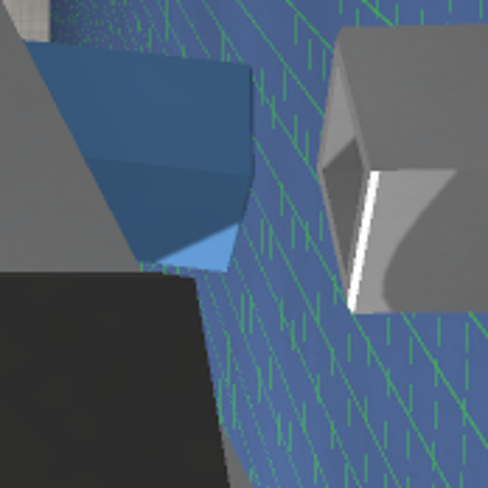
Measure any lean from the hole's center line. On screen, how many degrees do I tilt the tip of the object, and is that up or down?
8°, up
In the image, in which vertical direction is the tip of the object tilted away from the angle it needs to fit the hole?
Down
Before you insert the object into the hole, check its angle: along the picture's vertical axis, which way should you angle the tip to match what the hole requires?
Up
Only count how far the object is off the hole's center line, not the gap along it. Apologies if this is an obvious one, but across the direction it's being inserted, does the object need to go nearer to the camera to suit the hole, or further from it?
further
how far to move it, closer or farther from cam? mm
farther, 4.0 mm
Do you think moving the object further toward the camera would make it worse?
Yes
